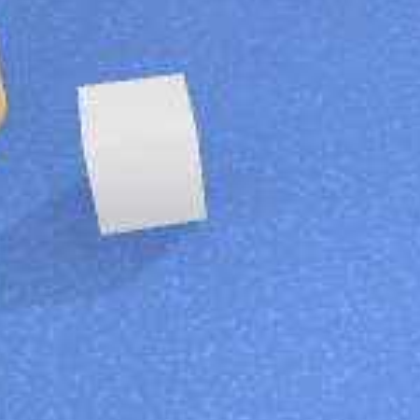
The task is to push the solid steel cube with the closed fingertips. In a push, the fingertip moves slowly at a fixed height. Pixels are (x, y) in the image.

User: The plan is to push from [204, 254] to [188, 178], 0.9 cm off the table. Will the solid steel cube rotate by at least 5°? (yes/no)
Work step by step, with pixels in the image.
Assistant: In the image, it goes mostly up.
The center of mass is at [142, 153]. Projected to the push's height, it's at [145, 172].
The push's line passes right of the center of mass.
Pushing up, right of the center of mass, turns it counterclockwise.
Answer: yes
